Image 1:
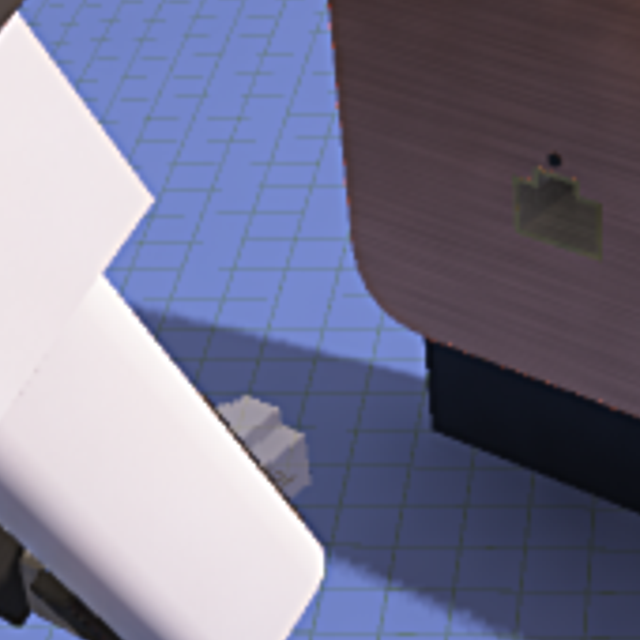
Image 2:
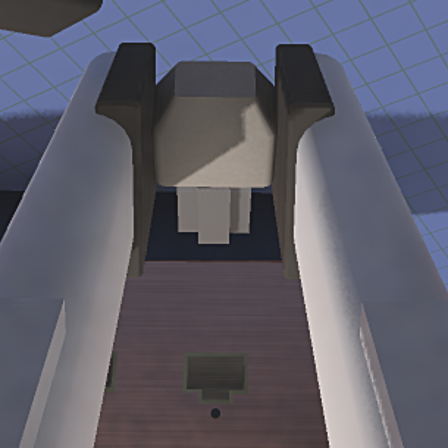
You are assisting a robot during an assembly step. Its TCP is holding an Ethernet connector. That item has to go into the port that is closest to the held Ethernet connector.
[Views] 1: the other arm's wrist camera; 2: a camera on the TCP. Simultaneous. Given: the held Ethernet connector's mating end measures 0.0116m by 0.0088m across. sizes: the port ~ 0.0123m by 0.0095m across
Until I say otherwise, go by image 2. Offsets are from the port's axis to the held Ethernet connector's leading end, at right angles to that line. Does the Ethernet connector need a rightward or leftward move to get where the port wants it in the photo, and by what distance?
Rightward, 0.7 mm
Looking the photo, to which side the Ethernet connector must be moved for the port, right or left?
Right
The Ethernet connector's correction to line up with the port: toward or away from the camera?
Away
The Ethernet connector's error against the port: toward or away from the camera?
Toward
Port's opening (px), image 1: x=557, y=218
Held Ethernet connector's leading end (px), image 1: x=269, y=440
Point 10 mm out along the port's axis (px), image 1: x=512, y=252
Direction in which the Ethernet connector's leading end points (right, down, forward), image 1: [0.57, -0.58, 0.58]
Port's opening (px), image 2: x=215, y=372
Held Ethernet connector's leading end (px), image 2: x=213, y=216
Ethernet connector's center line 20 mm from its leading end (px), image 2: x=214, y=138
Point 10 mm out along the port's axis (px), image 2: x=216, y=349
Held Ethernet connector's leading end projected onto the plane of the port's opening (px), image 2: x=212, y=376
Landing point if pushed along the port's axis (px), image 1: x=561, y=214
